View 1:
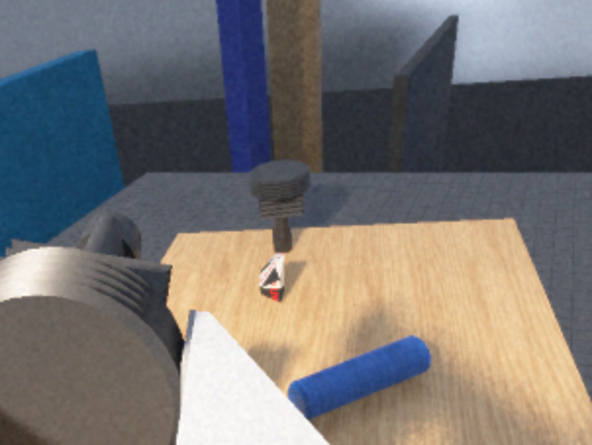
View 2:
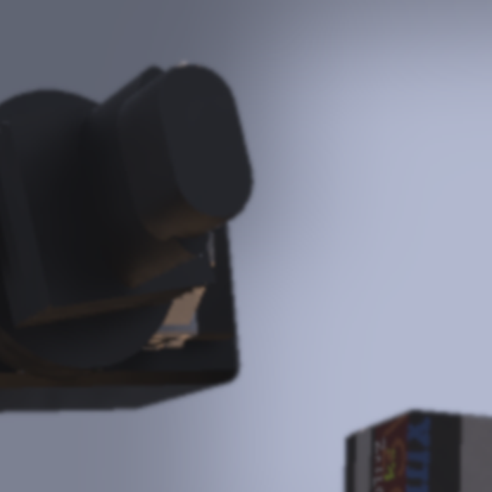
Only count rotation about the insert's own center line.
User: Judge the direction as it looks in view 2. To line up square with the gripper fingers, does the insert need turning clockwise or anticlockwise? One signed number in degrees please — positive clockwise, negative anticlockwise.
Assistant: 8
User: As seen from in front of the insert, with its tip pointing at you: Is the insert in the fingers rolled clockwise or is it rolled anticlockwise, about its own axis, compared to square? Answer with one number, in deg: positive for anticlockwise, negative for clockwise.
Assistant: 8
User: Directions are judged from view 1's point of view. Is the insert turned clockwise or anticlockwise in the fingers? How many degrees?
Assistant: 8° clockwise
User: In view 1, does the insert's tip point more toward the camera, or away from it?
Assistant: away
